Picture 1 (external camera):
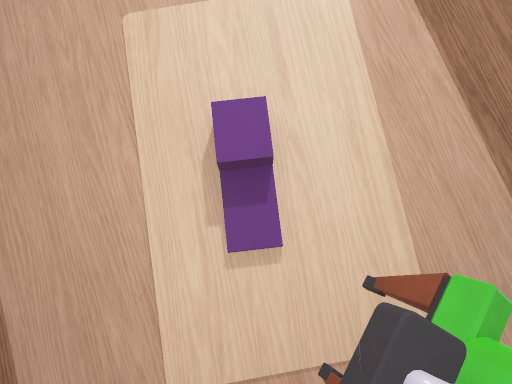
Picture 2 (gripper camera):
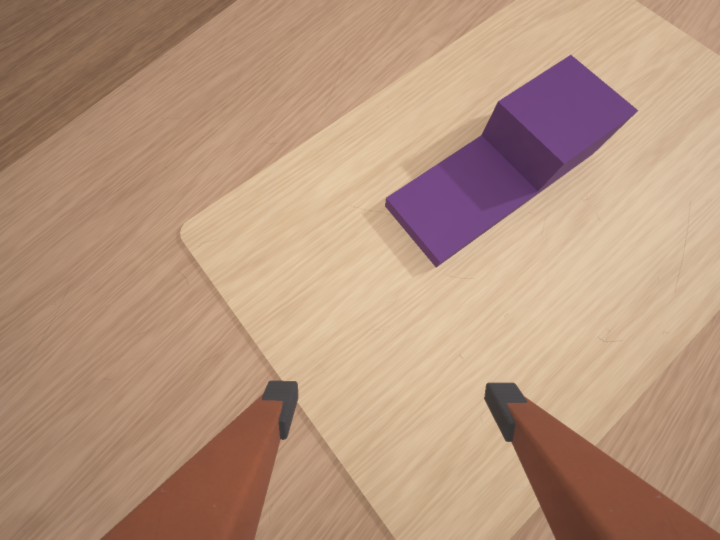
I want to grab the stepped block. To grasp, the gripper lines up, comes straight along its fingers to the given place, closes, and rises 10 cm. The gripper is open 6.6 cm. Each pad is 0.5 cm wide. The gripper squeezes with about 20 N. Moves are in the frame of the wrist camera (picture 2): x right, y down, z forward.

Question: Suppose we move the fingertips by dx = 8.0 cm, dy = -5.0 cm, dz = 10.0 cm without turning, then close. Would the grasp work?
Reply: No

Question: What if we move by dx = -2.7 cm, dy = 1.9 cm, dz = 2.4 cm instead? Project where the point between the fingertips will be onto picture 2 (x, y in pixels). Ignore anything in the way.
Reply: (323, 414)

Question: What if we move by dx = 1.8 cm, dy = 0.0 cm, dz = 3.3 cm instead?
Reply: (423, 364)

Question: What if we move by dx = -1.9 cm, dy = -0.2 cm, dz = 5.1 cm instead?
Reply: (344, 349)

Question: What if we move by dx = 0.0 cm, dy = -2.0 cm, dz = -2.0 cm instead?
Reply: (397, 348)

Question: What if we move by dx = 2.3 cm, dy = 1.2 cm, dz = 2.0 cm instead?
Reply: (441, 402)

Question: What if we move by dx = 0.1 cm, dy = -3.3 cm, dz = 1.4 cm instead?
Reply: (391, 293)

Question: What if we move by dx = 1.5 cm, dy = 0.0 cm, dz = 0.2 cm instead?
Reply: (431, 388)
